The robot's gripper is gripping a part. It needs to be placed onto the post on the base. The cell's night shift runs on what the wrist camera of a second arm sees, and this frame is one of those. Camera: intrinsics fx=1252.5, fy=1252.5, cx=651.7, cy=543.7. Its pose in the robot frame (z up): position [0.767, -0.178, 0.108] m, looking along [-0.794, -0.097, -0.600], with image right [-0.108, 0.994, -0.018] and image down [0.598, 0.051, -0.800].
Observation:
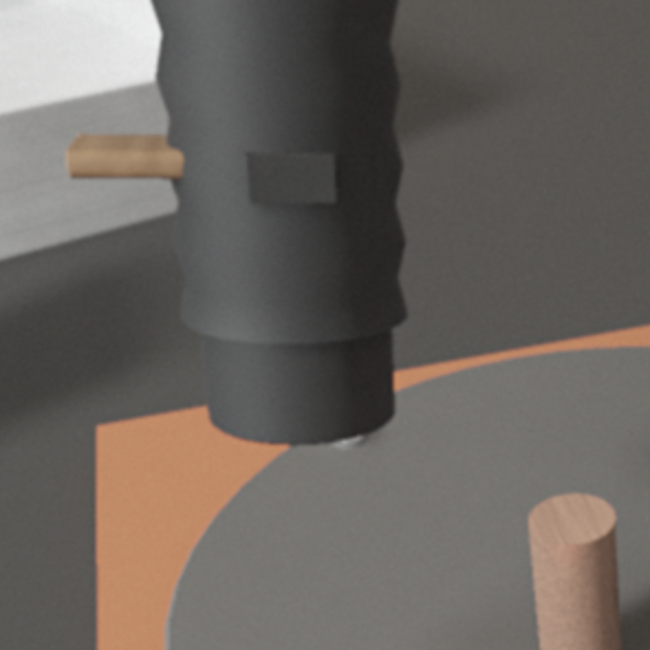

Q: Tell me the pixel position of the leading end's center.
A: (303,414)

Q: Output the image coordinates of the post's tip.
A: (572,518)

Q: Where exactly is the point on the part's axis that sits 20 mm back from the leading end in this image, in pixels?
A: (290,217)

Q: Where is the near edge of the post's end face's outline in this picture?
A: (579,543)

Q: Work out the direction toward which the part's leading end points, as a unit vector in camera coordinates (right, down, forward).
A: [-0.05, 0.91, 0.42]

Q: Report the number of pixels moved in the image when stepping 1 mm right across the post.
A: 9.2

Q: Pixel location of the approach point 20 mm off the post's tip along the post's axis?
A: (560,354)

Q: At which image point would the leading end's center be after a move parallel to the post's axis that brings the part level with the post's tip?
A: (325,516)

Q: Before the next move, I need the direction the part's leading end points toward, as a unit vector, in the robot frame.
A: [0.21, -0.05, -0.98]

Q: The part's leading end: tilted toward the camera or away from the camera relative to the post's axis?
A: Toward

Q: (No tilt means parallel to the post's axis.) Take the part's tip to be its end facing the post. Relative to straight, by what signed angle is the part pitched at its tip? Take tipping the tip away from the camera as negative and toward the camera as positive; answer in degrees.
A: +10.8°

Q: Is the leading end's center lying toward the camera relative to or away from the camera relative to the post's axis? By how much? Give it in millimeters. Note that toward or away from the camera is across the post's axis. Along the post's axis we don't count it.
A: Away, 6.6 mm

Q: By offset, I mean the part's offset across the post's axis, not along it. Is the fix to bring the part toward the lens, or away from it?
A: Toward the lens, 6.6 mm.

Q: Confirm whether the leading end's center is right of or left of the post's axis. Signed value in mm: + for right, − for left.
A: -26.2

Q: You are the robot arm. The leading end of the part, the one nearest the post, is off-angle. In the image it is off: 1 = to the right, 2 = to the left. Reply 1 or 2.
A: 2

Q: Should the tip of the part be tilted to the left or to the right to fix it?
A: The tip should be tilted to the right.

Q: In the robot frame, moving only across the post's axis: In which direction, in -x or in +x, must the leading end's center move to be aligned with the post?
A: -x

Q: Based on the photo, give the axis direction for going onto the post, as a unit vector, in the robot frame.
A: [0.00, 0.00, -1.00]

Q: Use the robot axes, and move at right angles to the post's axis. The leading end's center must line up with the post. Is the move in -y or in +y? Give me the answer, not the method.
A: +y

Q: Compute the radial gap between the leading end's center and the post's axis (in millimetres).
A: 27.0 mm

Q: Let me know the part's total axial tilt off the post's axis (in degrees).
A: 12.5°
